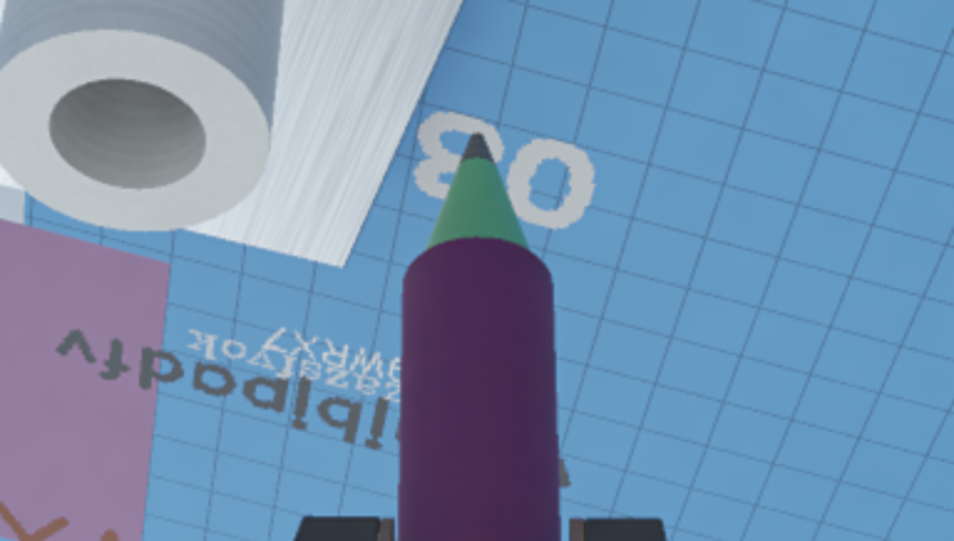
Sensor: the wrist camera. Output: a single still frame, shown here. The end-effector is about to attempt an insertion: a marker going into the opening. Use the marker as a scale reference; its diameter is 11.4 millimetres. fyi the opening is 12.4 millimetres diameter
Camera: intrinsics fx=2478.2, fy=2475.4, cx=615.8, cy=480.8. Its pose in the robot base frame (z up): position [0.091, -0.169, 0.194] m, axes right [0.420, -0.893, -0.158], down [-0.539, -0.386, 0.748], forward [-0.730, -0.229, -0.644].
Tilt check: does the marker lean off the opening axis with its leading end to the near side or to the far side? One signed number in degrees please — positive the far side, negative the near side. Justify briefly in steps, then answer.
If it were straight, the marker would be seen about 45° from end-on
It's seen about 45° from end-on
Its tail end leans 45 - 45 = 0°
Final answer: 0

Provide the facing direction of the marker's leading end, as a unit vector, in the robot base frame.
[-0.03, 0.20, -0.98]

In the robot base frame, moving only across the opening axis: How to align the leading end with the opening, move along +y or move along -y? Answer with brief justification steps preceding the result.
Move right ≈ -27.3 mm, along [0.27, -0.95, -0.18]
Move to the far side ≈ 5.8 mm, along [-0.96, -0.27, -0.04]
y: -27.3 × -0.95 + 5.8 × -0.27 = 24.4 mm
Final answer: +y

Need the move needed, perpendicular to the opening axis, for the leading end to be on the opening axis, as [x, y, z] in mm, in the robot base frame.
[-12.9, 24.3, 4.7]

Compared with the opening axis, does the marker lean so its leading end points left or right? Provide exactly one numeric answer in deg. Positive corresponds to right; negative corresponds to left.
-1

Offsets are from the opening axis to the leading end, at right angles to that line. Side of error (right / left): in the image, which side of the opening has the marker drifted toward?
Right

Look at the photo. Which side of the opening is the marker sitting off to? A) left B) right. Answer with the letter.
B

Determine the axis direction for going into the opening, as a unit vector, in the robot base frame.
[-0.01, 0.18, -0.98]

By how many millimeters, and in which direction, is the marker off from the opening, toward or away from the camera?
5.8 mm toward the camera

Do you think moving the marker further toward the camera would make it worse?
Yes
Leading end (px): (477, 137)
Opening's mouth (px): (127, 135)
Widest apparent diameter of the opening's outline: 159 px
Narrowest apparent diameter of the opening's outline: 108 px
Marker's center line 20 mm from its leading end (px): (478, 329)
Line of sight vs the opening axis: 46°
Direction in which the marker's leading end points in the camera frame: [-0.04, -0.80, 0.60]
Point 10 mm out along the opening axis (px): (114, 227)
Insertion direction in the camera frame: [-0.01, -0.80, 0.60]
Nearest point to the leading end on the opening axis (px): (125, 151)
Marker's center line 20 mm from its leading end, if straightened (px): (471, 331)
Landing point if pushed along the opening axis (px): (477, 120)
